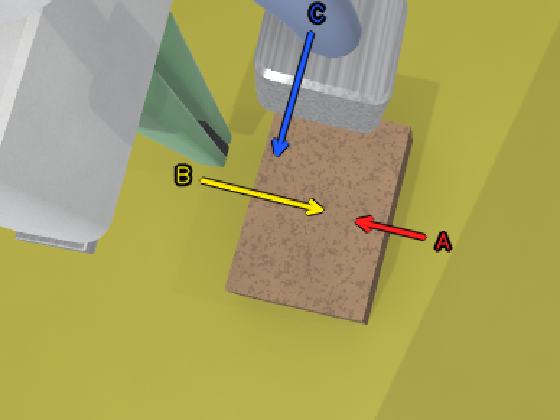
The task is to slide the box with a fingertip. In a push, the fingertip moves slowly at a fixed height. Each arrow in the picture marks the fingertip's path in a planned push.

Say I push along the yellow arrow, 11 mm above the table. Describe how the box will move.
It slides along with almost no turn.
